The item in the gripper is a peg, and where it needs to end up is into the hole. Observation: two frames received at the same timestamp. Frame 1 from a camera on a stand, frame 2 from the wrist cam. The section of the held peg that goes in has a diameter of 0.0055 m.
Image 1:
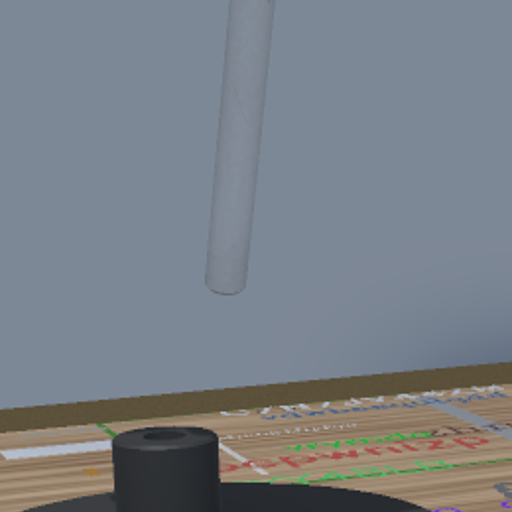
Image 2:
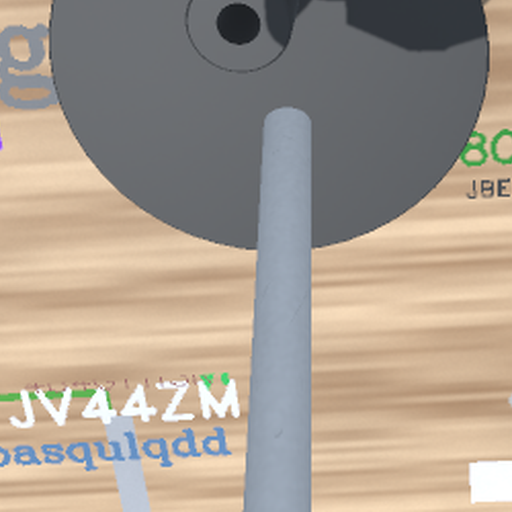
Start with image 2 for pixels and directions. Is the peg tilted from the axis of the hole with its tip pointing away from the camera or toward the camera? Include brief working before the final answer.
Tip at (287, 120)
30 mm back along its center line: (281, 356)
If it were straight, that would be at (256, 274)
The difference has a component of 86.2 px away from the camera
At about 9.44 px/mm, that's 86.2 / 9.44 = 9.1 mm
Its rear end leans asin(9.1 / 30) = 18° that way, so its tip points toward the camera
Final answer: Toward
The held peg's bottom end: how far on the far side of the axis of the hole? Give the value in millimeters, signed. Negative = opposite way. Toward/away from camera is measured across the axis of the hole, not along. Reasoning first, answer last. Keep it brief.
Image 2: tip at (287, 120), hole at (238, 24)
Image 1: tip at (224, 288), hole at (164, 435)
Let g be the gap along the axis, d the offset away from image 2's camera, and s the offset to the right in image 2
s ≈ 9.3 mm
In image 2 it looks 8.3 mm out along the axis: 0.37 g + 0.92 d - 0.09 s = 8.3
In image 1 it looks 18.9 mm out along the axis: 0.98 g - 0.19 d - 0.02 s = 18.9
Solving: g = 19.9 mm, d = 1.9 mm
Final answer: 1.9
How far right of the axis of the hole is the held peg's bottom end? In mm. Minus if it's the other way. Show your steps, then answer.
Tip at (287, 120), hole at (238, 24)
Gap along the axis ≈ 19.9 mm
Pushed straight in, it lands at (300, 56)
Its miss has a component of 68.9 px right
Scale that way ≈ 7.4 px/mm
Offset = 68.9 / 7.4 = 9.3 mm
Final answer: 9.3
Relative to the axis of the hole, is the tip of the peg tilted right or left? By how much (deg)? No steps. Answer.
9° left
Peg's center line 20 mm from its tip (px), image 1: (238, 142)
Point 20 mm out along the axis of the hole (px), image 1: (156, 287)
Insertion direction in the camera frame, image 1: [0.03, 0.95, 0.31]
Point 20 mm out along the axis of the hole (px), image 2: (214, 83)
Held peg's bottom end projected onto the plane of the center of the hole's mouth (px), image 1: (231, 437)
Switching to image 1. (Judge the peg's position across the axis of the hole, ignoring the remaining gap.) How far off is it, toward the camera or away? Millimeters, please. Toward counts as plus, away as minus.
+2.9 mm
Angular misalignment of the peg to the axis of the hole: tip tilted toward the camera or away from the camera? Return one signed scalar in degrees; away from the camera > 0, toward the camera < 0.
19
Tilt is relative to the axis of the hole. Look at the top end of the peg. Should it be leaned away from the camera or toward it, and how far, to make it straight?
Away from the camera, 19 degrees
